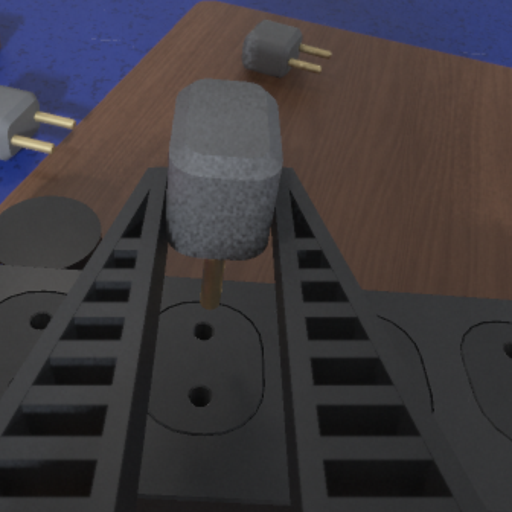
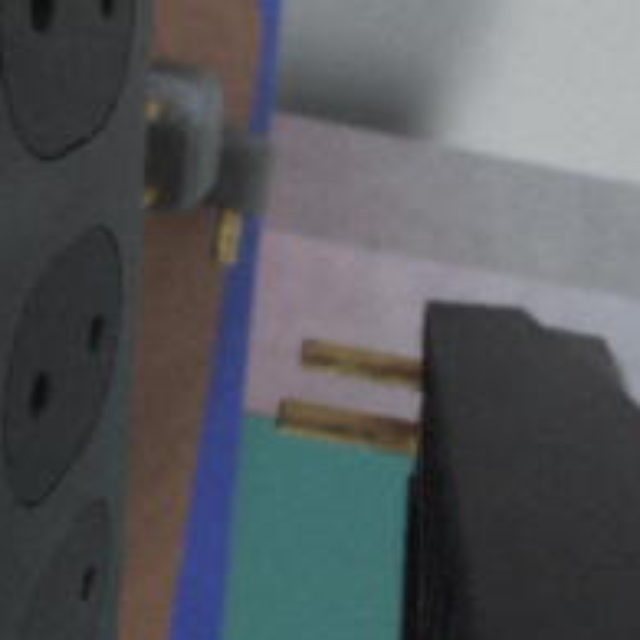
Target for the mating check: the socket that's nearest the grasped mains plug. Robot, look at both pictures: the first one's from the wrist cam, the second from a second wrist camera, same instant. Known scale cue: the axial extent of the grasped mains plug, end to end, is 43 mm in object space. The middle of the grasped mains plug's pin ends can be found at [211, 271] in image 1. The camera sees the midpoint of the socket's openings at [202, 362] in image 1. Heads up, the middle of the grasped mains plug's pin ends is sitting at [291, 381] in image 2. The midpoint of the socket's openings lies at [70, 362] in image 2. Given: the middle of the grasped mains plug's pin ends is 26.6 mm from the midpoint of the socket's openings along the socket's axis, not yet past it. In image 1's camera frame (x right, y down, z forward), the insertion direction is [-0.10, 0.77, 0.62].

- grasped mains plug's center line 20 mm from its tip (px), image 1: [218, 206]
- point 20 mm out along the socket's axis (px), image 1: [207, 310]
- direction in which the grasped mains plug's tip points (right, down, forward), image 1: [-0.10, 0.77, 0.62]
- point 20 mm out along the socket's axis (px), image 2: [231, 391]
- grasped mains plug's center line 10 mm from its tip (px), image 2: [366, 395]
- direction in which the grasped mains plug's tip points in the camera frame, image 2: [-0.98, -0.18, -0.04]
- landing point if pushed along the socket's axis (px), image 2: [87, 343]
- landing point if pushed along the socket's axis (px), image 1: [203, 341]

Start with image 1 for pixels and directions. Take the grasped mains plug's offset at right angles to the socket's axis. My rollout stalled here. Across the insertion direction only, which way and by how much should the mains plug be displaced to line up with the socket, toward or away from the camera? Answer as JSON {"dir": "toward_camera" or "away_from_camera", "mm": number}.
{"dir": "toward_camera", "mm": 6}

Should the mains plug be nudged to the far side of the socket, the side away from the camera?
No

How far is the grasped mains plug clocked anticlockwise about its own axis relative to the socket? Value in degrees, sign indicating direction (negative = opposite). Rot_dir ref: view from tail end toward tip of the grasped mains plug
0

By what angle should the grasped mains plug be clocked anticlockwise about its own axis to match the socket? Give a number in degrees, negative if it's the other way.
0

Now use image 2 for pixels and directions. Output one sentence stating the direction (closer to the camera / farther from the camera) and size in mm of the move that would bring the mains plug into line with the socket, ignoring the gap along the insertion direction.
Move it 5 mm closer to the camera.

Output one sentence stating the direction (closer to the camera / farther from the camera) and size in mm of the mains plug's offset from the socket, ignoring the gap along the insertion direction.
The mains plug is 5 mm farther from the camera.
